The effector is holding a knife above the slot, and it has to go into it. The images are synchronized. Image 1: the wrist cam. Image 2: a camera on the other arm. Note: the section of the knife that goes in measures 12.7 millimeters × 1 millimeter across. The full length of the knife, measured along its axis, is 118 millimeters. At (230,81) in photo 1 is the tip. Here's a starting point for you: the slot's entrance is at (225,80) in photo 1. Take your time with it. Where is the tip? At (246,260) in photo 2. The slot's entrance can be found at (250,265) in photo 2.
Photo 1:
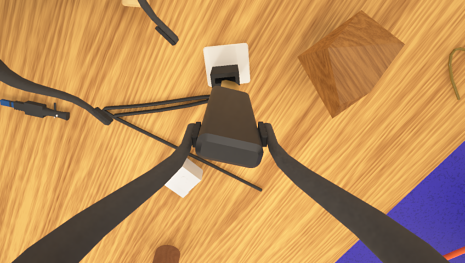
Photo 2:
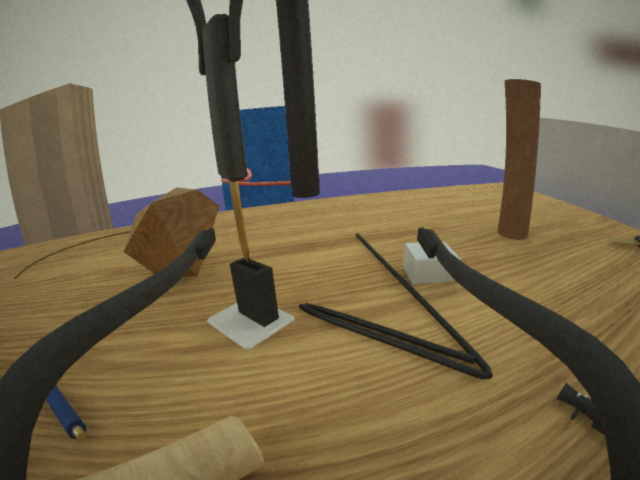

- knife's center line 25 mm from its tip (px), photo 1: (230,89)
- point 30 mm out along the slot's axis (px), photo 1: (224,91)
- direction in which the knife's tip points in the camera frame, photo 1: [-0.01, -0.39, 0.92]
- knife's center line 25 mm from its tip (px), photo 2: (238,214)
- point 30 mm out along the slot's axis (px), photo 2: (242,207)
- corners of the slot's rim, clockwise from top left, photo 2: (237,262), (243,259), (263,267), (256,270)
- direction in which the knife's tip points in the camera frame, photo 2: [0.08, 0.92, 0.40]
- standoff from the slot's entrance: 1.4 mm
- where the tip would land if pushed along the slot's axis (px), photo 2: (247,262)
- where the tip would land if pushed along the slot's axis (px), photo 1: (230,80)
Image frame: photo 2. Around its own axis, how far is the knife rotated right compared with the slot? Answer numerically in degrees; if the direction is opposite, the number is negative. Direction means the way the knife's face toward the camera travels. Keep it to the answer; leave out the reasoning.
-19
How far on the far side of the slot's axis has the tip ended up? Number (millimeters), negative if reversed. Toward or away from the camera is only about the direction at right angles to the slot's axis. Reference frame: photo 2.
3.6
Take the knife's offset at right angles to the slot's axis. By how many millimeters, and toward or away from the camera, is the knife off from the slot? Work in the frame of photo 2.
3.6 mm away from the camera.
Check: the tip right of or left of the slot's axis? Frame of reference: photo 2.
left
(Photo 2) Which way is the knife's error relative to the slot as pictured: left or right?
Left
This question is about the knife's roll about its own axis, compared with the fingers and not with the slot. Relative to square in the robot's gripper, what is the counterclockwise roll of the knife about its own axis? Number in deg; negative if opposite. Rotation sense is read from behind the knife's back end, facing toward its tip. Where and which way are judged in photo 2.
-14
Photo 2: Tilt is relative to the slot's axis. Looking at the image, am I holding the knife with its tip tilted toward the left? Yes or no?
No
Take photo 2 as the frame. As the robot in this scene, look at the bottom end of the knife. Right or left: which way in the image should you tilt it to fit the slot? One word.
left
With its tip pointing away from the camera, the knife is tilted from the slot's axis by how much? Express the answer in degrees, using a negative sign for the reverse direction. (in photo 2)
2
